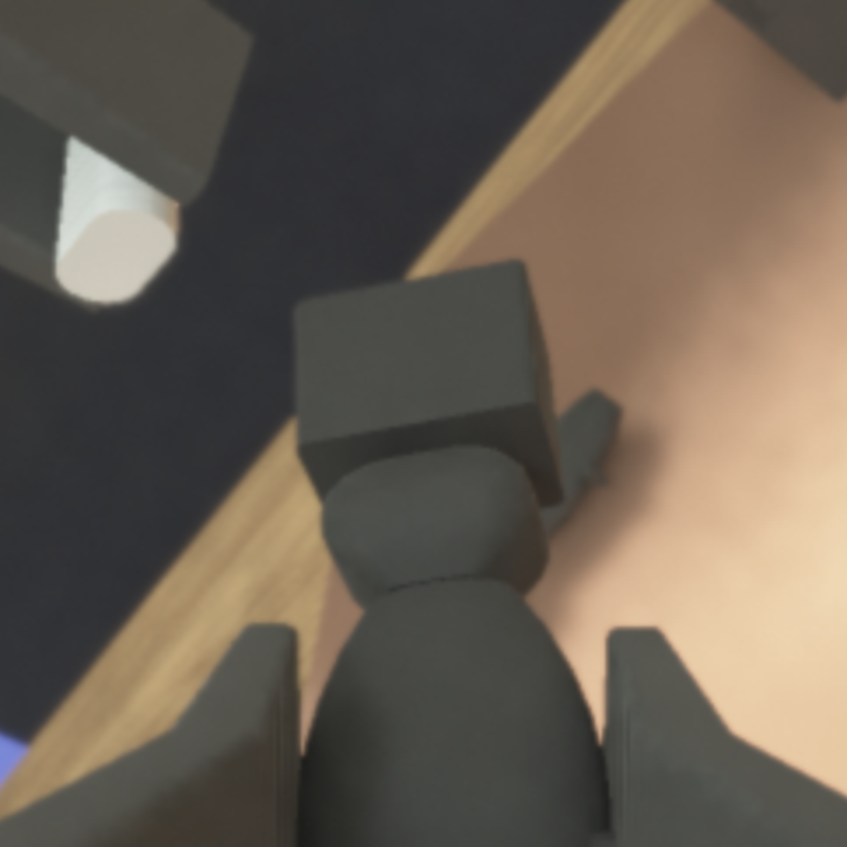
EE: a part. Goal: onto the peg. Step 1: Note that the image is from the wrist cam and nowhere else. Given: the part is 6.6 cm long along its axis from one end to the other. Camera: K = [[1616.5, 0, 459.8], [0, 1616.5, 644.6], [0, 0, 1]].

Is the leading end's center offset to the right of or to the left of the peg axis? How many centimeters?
Right, 2.8 cm
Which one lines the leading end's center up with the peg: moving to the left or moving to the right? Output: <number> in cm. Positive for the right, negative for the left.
-2.8
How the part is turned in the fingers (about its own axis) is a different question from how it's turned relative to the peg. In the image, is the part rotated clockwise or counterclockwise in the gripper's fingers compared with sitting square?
counterclockwise
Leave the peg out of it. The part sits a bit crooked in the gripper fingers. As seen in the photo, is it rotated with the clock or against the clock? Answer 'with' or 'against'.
against
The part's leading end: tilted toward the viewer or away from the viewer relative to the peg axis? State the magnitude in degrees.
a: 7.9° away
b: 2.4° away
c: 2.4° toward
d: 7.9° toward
a
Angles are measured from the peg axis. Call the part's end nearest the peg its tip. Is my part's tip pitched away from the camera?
Yes.
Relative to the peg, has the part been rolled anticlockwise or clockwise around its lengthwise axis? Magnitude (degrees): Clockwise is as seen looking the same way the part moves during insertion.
Clockwise, 41.5°
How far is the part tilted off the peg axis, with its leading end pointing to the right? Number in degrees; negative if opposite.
-0.6
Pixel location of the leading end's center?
(426, 332)
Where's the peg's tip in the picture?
(114, 257)
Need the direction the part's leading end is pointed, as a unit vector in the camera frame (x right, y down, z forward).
[-0.05, -0.84, 0.54]
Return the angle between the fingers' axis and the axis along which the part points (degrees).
39.7°
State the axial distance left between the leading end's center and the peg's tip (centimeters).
0.7 cm
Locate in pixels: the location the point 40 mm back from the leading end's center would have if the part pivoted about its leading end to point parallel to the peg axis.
(431, 747)
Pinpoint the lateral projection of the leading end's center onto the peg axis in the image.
(109, 317)
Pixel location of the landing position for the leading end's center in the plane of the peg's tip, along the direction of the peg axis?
(425, 272)
